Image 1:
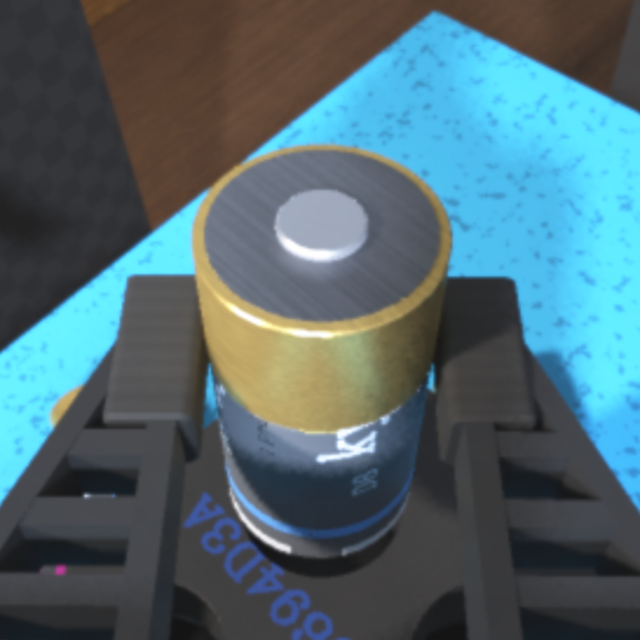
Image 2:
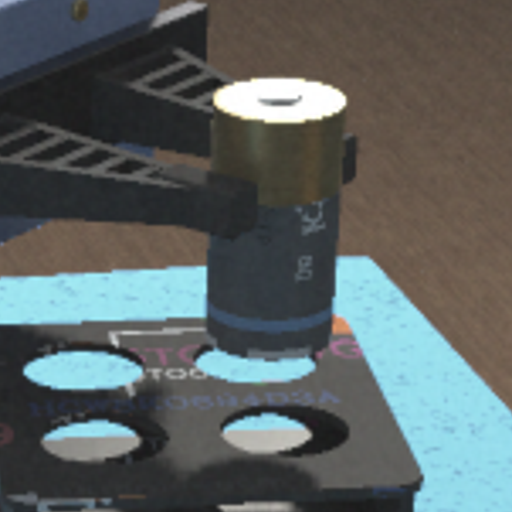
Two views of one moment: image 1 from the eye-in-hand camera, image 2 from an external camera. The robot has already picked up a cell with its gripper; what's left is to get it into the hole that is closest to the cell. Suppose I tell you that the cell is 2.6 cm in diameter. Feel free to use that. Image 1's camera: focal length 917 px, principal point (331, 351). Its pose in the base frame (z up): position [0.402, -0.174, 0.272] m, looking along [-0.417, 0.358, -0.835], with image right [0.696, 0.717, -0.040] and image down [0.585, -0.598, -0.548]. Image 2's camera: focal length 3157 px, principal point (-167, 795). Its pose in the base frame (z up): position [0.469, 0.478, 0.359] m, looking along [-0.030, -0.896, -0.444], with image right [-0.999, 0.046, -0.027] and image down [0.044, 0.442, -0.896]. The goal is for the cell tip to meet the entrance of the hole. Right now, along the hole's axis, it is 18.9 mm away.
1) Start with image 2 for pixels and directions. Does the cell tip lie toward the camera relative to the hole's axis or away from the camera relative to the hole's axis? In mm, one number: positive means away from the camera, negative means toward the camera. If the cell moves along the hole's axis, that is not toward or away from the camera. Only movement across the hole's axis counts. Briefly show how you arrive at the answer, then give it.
Image 2: tip at (268, 337), hole at (284, 429)
Image 1: tip at (320, 473), hole at (321, 499)
Let g be the gap along the axis, d the offset away from image 2's camera, and s the offset to the right in image 2
s ≈ -4.4 mm
In image 2 it looks 18.5 mm out along the axis: 0.91 g + 0.41 d = 18.5
In image 1 it looks -0.3 mm across the axis (right is positive): -0.83 d - 0.55 s = -0.3
Solving: g = 18.9 mm, d = 3.3 mm
Answer: +3.3
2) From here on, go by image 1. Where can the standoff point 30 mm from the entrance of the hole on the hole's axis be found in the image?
(322, 398)
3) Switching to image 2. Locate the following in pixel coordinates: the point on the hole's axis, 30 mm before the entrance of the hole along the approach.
(292, 292)
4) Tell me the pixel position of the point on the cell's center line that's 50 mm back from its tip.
(280, 98)
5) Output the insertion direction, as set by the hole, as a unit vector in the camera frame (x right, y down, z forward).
[0.02, 0.86, 0.51]
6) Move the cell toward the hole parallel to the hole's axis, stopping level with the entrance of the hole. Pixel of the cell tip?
(263, 422)
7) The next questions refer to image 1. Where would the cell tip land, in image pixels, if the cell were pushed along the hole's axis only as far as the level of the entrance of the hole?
(319, 530)
